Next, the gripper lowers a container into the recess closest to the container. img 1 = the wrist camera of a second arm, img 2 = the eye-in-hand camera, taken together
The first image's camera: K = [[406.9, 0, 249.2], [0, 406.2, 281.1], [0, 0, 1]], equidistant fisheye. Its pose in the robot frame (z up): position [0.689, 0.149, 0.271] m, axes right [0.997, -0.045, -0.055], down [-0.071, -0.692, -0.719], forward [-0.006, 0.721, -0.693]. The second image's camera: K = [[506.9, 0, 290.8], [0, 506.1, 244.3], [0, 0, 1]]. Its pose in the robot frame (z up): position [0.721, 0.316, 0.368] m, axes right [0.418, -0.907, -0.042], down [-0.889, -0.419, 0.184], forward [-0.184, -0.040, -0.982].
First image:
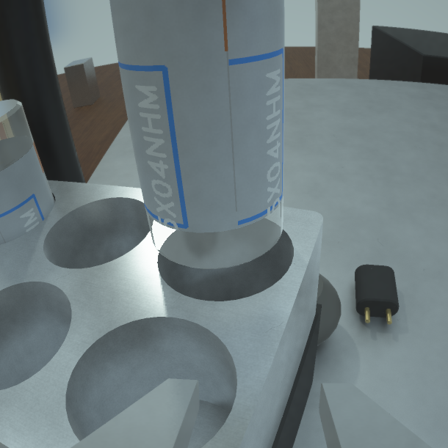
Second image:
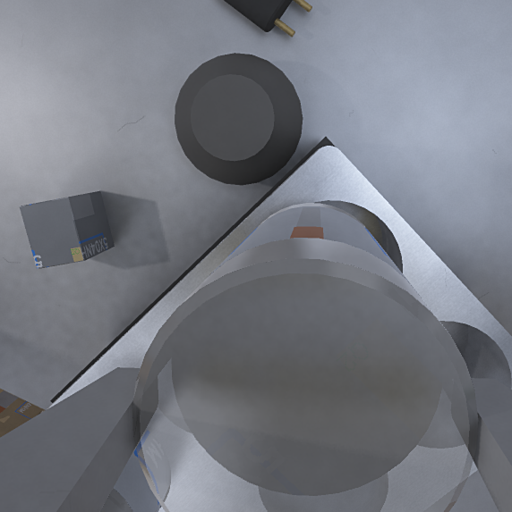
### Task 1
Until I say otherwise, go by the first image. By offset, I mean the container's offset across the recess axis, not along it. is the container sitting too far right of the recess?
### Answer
no

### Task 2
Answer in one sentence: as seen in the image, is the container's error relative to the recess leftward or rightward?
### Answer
Its error is leftward.

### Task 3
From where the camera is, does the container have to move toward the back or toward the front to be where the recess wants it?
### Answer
front

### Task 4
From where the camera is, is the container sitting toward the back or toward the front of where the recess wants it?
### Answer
back

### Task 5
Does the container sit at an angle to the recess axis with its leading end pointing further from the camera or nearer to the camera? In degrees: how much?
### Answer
Nearer, 1°

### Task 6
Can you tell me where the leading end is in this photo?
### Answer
(217, 229)

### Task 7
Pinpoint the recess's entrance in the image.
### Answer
(224, 251)

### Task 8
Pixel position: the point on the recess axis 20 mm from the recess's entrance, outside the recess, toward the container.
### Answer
(220, 213)

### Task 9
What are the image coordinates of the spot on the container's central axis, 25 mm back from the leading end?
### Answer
(212, 179)

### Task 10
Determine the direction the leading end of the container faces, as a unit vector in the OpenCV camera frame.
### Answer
[0.03, 0.74, 0.68]

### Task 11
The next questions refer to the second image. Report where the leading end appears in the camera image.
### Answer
(311, 272)

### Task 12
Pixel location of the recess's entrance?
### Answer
(331, 271)

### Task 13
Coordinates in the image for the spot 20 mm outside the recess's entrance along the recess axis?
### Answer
(333, 283)

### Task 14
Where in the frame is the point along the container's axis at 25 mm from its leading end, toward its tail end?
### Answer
(310, 287)

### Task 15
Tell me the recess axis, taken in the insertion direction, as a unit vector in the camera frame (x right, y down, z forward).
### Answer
[0.04, -0.18, 0.98]

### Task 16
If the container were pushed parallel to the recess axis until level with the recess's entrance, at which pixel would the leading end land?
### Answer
(311, 269)

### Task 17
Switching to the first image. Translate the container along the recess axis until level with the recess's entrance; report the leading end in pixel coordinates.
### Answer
(218, 240)

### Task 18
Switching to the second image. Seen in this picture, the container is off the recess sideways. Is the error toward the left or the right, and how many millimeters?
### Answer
Toward the left, 8 mm

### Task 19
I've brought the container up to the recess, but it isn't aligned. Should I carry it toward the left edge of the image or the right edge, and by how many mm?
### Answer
The right edge, 8 mm
